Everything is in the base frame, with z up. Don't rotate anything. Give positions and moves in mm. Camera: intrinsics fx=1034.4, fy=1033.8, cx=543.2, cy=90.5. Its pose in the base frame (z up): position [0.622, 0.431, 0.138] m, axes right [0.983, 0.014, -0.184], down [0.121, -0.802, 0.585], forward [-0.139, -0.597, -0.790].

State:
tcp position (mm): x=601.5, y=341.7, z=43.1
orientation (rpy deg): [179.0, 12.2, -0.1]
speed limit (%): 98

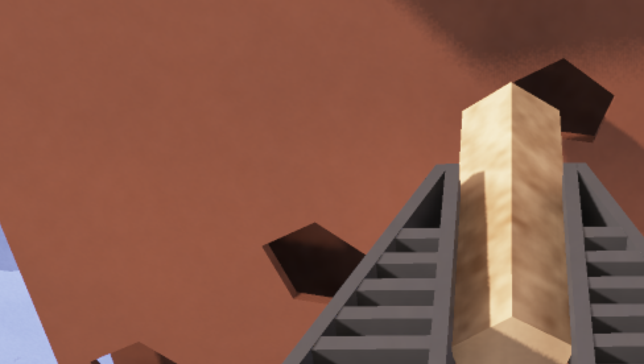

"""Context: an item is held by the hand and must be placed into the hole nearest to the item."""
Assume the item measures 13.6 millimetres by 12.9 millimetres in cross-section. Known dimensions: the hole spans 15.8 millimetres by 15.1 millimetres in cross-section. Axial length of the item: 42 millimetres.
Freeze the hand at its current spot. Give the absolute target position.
x=601.5, y=341.7, z=43.1
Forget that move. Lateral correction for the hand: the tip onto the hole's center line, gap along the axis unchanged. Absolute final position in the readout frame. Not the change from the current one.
x=607.3, y=339.1, z=43.1
